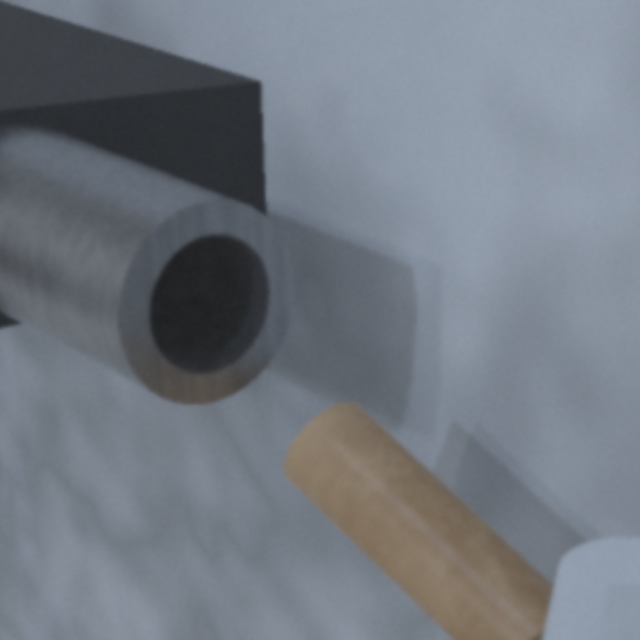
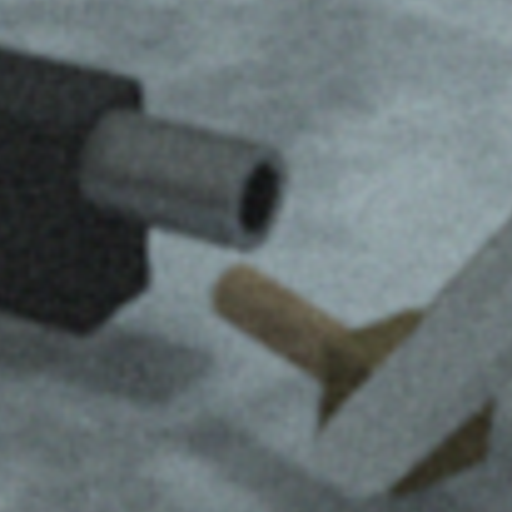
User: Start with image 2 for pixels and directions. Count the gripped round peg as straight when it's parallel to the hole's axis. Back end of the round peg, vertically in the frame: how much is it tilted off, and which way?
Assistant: 12°, down

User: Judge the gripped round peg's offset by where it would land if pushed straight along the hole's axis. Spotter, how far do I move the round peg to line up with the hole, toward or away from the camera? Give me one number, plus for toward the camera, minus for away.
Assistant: -6 mm

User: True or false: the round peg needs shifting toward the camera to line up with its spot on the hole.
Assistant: False

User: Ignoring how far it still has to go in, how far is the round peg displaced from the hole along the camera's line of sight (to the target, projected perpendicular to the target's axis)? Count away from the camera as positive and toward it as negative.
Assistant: -6 mm

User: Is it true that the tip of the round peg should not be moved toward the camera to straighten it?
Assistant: No

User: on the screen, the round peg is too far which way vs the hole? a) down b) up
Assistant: a

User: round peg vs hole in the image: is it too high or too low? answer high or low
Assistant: low

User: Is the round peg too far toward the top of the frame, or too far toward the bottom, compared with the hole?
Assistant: Too far toward the bottom
